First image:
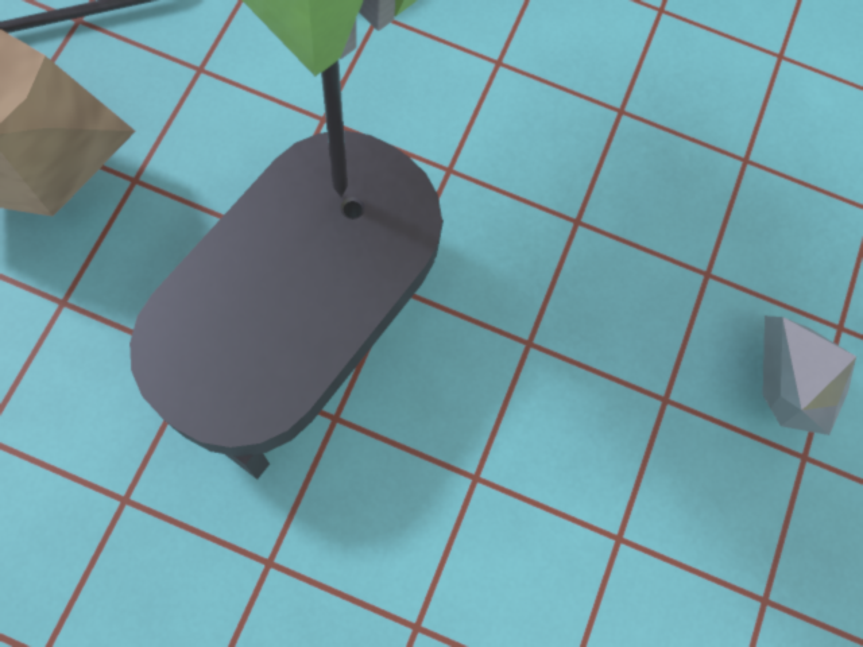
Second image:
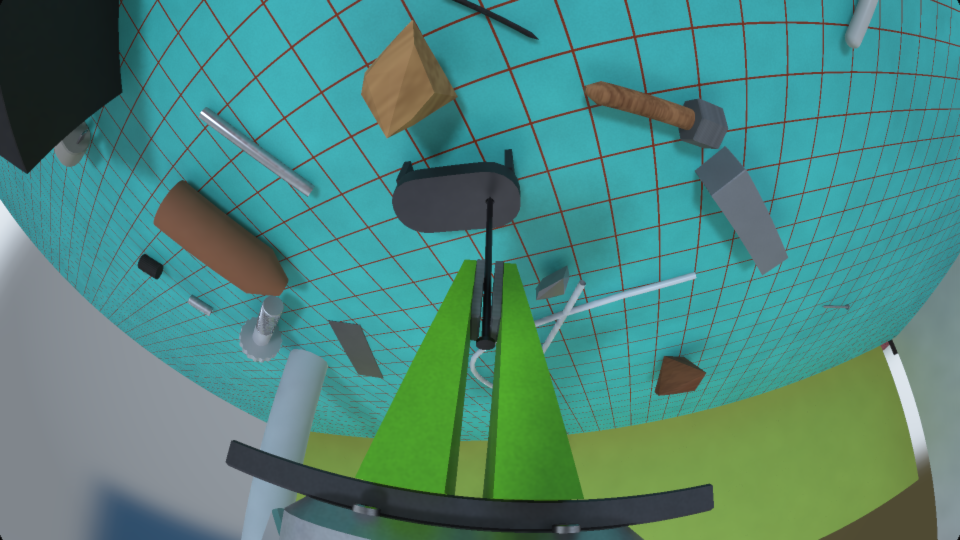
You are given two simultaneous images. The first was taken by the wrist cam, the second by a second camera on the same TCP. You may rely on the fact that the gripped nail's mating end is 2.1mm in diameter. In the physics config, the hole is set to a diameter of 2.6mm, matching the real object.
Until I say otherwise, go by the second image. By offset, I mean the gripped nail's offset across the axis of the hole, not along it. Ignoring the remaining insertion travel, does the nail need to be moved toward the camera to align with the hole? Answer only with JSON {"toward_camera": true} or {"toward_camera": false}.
{"toward_camera": false}
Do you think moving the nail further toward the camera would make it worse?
Yes
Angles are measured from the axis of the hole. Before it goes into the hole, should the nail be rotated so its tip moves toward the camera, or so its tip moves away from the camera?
It should be rotated so its tip moves toward the camera.
